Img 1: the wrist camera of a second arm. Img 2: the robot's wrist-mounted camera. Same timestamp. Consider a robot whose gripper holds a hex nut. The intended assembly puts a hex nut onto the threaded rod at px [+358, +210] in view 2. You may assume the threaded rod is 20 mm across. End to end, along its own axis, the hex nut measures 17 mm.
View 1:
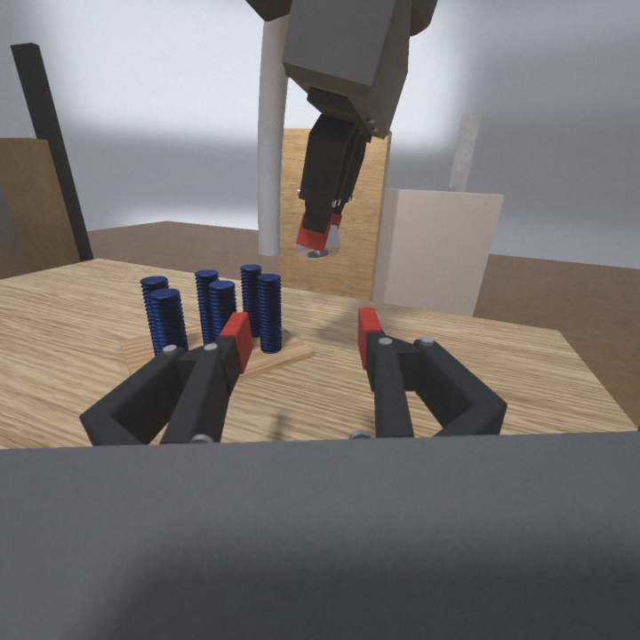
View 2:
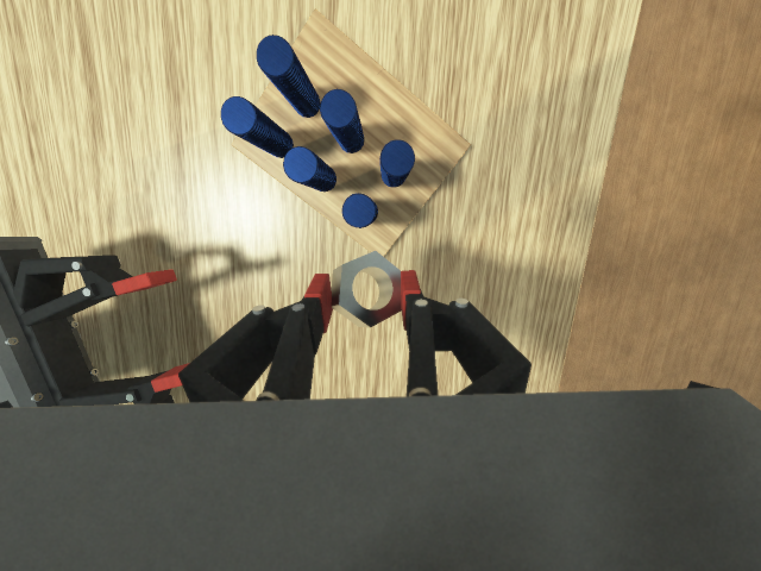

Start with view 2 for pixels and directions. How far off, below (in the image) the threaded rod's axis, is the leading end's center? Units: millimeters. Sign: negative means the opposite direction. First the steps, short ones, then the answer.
Leading end at [361, 291], threaded rod at [358, 210]
Gap along the axis ≈ 22.9 mm
Pushed straight on, it lands at [363, 281]
Its miss has a component of 71.0 px toward the bottom of the picture
Scale that way ≈ 1.71 px/mm
Offset = 71.0 / 1.71 = 41.5 mm
Answer: +41.5
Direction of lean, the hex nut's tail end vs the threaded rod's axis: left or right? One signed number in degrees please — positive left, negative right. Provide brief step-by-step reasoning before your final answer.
Leading end at [361, 291]
10 mm back along its center line: [367, 289]
If it were straight, that would be at [359, 296]
The difference has a component of 8.3 px right
At about 2.02 px/mm, that's 8.3 / 2.02 = 4.1 mm
Its tail end leans asin(4.1 / 10) = 24° that way, so its leading end points left
Answer: -24
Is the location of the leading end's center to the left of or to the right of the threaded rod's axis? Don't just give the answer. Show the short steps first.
Leading end at [361, 291], threaded rod at [358, 210]
Gap along the axis ≈ 22.9 mm
Pushed straight on, it lands at [363, 281]
Its miss has a component of 4.1 px right
Scale that way ≈ 1.71 px/mm
Offset = 4.1 / 1.71 = 2.4 mm
Answer: right
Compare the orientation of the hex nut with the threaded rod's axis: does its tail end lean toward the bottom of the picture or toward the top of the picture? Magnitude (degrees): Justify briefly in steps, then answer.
Leading end at [361, 291]
10 mm back along its center line: [367, 289]
If it were straight, that would be at [359, 296]
The difference has a component of 6.2 px toward the top of the picture
At about 1.96 px/mm, that's 6.2 / 1.96 = 3.2 mm
Its tail end leans asin(3.2 / 10) = 19° that way, so its leading end points toward the bottom of the picture
Answer: 19° up
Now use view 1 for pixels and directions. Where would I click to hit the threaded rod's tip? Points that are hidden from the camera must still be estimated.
[269, 276]
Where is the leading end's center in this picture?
[319, 253]
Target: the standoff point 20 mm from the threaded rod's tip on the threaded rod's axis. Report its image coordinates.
[268, 252]
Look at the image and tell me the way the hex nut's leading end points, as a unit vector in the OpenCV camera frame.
[0.16, 0.98, -0.08]
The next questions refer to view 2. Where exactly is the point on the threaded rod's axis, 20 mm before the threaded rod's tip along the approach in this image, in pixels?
[355, 210]
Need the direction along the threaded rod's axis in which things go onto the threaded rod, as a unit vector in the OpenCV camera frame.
[0.01, -0.22, 0.98]
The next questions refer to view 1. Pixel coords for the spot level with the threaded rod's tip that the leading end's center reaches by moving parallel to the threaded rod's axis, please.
[317, 281]
